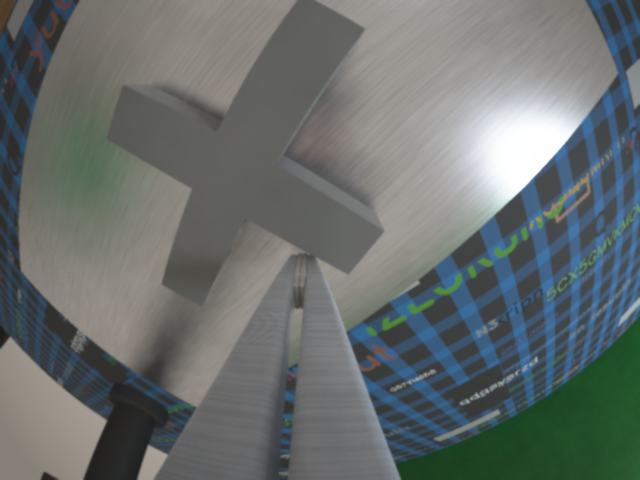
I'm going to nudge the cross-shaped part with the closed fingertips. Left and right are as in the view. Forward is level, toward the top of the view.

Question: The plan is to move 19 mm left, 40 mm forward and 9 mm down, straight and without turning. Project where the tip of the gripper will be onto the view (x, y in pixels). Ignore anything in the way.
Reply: [260, 180]

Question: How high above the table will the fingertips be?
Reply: 3 mm

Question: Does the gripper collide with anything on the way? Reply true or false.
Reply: true
